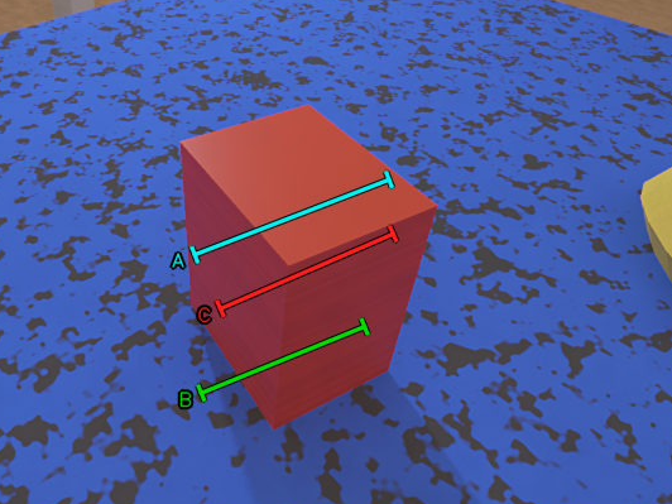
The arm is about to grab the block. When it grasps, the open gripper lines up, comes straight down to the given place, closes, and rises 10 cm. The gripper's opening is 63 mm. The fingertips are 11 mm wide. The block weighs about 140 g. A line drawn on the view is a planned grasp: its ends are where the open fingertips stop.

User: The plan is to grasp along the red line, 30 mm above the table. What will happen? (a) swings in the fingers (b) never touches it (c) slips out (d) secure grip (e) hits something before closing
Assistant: d
